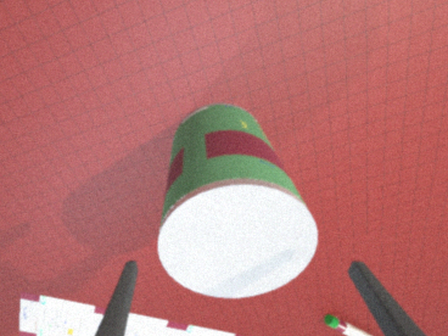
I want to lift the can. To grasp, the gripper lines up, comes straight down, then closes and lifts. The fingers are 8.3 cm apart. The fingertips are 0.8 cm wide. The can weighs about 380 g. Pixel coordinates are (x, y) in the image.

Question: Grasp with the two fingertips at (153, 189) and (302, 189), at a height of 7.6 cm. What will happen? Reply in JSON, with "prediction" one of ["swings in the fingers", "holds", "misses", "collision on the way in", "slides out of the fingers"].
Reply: {"prediction": "holds"}
